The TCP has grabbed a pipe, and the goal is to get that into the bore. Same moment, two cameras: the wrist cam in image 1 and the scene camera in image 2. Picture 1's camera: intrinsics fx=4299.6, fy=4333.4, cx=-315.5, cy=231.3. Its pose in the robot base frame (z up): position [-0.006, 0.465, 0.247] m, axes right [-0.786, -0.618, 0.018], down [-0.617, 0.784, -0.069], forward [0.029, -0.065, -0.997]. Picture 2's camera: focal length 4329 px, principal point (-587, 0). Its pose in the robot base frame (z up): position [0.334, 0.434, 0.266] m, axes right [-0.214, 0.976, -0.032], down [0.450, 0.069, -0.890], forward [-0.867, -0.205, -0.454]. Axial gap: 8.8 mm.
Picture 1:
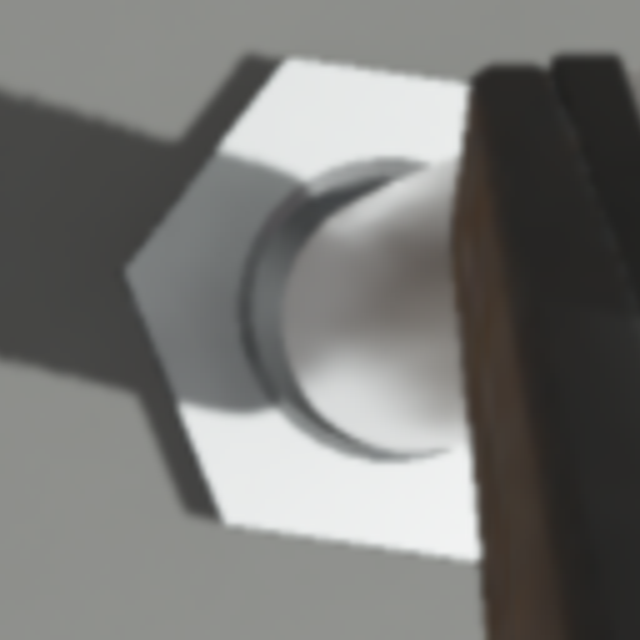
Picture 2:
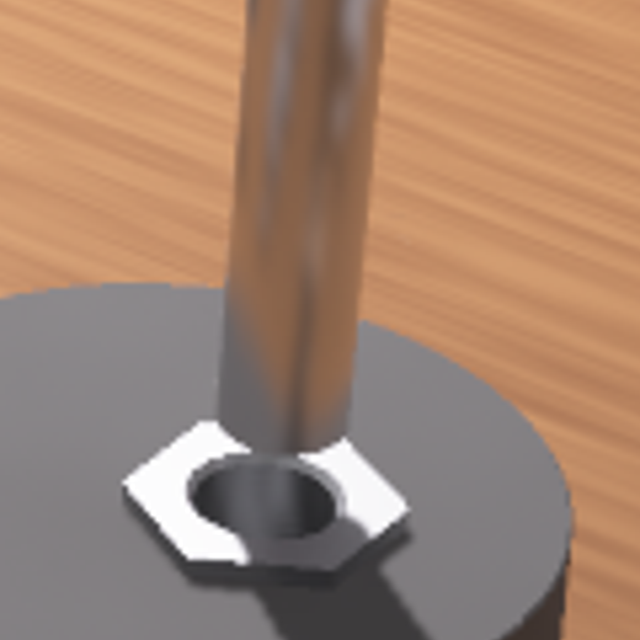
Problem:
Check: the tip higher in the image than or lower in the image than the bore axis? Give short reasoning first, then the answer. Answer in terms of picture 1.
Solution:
Tip at (411, 320), bore at (390, 309)
Gap along the axis ≈ 8.8 mm
Pushed straight in, it lands at (380, 328)
Its miss has a component of 18.9 px toward the bottom of the picture
Scale that way ≈ 19.57 px/mm
Offset = 18.9 / 19.57 = 1.0 mm
Answer: Lower
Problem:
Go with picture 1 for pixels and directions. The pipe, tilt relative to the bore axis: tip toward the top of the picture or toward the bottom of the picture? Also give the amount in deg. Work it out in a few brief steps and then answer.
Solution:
Tip at (411, 320)
10 mm back along its center line: (447, 310)
If it were straight, that would be at (451, 309)
The difference has a component of 0.5 px toward the bottom of the picture
At about 21.38 px/mm, that's 0.5 / 21.38 = 0.0 mm
Its tail end leans asin(0.0 / 10) = 0° that way
Answer: 0 degrees
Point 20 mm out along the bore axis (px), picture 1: (467, 287)
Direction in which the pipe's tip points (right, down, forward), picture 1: [0.00, 0.07, 1.00]
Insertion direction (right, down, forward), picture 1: [-0.02, 0.07, 1.00]
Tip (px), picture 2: (281, 419)
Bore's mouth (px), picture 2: (265, 494)
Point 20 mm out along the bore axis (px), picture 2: (277, 320)
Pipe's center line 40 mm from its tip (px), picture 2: (312, 58)
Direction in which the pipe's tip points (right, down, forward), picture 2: [0.02, 0.88, 0.47]
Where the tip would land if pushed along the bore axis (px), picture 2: (276, 494)
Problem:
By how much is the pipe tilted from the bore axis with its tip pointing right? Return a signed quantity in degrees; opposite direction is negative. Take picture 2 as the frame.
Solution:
-1
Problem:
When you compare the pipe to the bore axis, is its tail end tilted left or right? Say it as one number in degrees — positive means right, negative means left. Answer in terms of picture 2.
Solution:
1
